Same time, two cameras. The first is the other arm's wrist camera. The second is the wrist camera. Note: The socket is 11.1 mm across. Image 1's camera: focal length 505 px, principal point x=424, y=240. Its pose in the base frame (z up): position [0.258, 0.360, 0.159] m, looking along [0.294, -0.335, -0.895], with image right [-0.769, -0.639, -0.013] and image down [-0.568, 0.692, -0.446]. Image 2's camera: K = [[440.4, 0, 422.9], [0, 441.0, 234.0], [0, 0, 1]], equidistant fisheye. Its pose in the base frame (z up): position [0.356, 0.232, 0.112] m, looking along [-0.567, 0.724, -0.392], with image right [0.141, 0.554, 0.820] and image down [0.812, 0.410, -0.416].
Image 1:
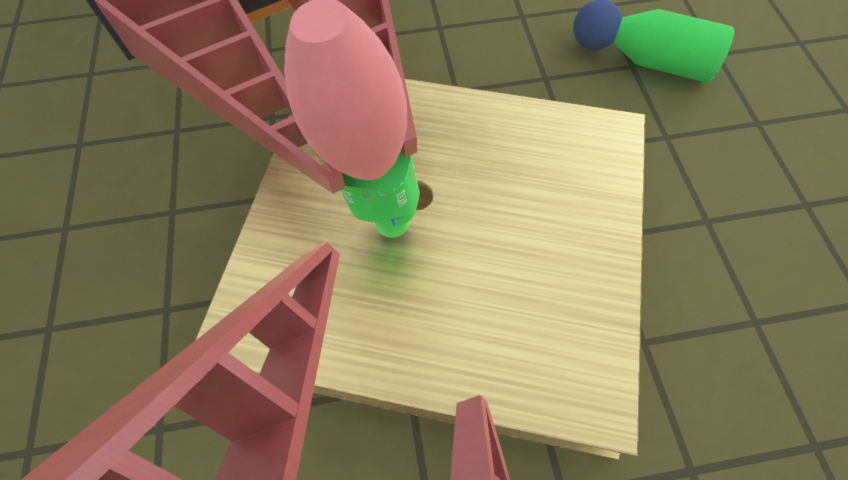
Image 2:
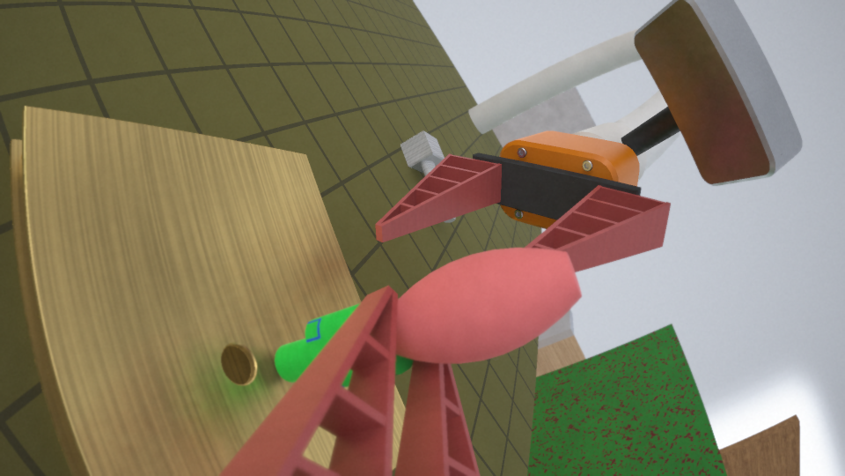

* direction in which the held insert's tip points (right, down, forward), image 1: [0.10, 0.39, 0.91]
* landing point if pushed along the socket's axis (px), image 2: x=279, y=367
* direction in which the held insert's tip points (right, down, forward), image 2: [-0.87, 0.35, 0.34]
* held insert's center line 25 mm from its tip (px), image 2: x=359, y=344
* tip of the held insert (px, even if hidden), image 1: x=393, y=222
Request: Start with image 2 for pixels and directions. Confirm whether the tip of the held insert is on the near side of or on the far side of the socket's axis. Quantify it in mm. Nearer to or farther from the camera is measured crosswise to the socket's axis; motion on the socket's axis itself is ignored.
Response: 13.2 mm to the far side
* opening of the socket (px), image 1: x=416, y=194
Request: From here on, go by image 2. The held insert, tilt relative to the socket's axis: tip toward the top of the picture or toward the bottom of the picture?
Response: up
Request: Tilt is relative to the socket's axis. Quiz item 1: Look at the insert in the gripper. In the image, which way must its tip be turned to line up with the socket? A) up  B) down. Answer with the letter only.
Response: B
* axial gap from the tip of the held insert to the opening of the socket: 3.8 mm
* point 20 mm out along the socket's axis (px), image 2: x=287, y=343
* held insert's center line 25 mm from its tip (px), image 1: x=378, y=182
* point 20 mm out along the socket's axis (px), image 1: x=414, y=159
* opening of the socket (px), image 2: x=239, y=363
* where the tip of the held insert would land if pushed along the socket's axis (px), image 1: x=393, y=228
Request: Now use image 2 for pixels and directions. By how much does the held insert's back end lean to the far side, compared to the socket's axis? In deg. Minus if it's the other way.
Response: 4
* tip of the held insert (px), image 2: x=287, y=363
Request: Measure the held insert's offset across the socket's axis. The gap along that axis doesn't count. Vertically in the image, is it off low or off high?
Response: Low
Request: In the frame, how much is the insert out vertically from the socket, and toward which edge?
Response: 4.8 mm, toward the bottom edge
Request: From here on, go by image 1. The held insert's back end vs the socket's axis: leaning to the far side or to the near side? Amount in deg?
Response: 3° to the near side
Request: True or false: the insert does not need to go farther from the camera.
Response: False
